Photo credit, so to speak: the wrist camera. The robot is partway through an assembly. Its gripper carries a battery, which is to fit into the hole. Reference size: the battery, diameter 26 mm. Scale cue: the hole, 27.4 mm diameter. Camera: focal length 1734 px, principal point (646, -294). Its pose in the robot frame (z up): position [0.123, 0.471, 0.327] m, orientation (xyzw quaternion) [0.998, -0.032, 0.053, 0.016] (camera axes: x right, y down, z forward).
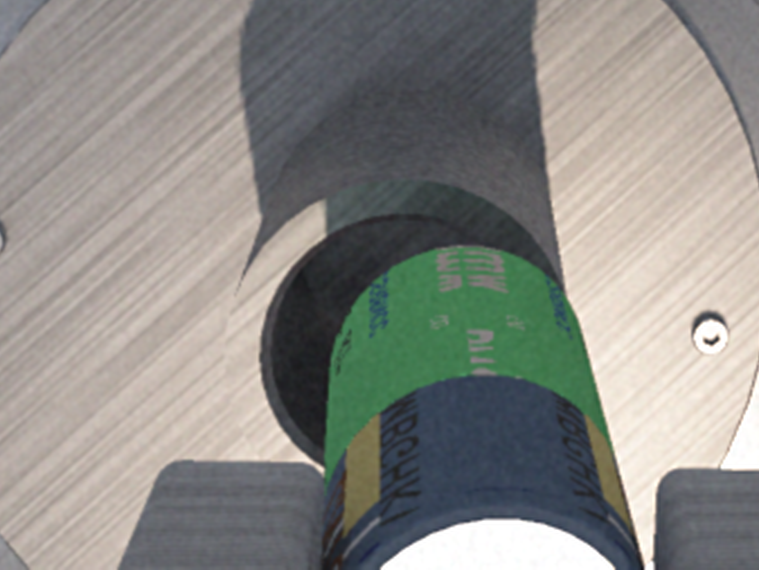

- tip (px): (459, 369)
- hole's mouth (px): (400, 350)
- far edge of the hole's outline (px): (394, 477)
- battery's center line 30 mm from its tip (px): (475, 527)
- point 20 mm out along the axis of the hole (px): (392, 434)
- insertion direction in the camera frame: [-0.11, -0.03, 0.99]
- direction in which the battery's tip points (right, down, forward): [-0.15, -0.07, 0.99]
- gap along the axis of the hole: 0.0088 m
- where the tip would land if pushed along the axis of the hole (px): (459, 335)
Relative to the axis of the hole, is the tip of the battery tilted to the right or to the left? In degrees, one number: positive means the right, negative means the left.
-3
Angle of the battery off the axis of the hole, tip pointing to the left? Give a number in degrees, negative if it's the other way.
3
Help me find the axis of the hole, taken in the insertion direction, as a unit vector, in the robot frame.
[0.00, 0.00, -1.00]
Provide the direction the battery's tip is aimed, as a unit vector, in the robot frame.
[-0.04, 0.05, -1.00]
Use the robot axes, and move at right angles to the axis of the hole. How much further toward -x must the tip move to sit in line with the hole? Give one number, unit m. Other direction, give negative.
0.0064
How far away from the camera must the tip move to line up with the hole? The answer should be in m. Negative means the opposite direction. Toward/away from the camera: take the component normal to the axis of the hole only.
0.0017
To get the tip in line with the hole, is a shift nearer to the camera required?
no
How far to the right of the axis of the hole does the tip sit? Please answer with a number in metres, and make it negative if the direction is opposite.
0.0062
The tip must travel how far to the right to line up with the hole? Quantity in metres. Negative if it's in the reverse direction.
-0.0062
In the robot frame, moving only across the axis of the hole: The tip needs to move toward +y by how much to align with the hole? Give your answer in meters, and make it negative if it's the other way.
-0.0010
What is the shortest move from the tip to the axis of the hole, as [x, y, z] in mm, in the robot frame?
[-6.4, -1.0, 0.0]
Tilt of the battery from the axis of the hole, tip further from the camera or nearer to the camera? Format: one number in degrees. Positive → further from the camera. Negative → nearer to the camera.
-2
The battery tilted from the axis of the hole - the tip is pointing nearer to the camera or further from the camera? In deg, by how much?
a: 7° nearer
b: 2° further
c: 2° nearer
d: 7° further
c
